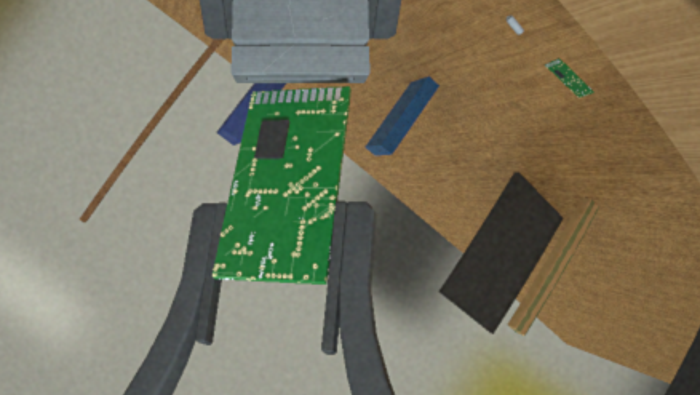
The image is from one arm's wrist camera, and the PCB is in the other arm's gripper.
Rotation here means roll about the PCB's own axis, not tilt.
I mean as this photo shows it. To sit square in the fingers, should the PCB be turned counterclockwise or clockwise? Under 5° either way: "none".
none
